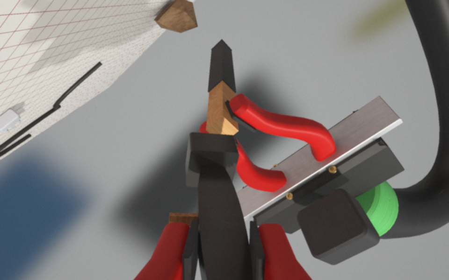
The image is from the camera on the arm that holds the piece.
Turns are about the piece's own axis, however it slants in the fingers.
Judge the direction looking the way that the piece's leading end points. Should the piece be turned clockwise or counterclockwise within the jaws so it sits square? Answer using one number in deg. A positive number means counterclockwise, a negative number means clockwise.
10
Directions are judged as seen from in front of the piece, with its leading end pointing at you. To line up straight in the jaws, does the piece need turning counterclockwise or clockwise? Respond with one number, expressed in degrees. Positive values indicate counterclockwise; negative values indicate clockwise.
-10
